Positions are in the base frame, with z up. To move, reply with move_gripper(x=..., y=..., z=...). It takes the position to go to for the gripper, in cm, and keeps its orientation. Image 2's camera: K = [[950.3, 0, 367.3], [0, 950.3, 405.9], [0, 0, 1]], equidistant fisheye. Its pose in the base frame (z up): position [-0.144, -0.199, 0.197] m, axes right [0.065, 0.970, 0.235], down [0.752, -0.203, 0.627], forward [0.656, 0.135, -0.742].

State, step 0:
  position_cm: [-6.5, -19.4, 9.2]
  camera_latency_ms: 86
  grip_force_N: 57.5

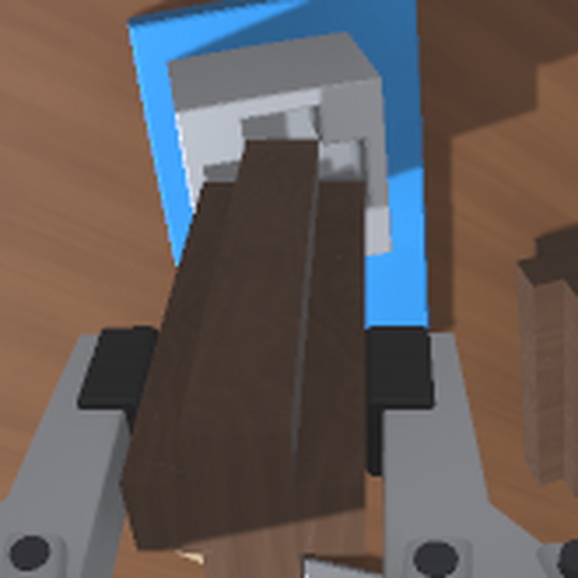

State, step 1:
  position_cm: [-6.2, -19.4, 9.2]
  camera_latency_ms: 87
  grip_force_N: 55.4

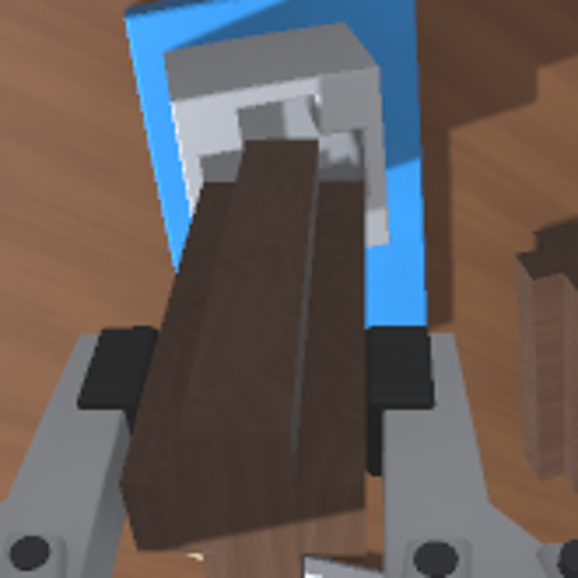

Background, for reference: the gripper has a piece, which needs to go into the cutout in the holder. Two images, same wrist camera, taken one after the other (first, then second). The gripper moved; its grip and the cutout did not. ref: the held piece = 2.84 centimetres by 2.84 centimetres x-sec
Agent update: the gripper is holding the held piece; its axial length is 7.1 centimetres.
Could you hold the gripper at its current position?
move_gripper(x=-6.2, y=-19.4, z=9.2)
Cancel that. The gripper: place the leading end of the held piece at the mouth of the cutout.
move_gripper(x=-6.2, y=-19.1, z=7.9)
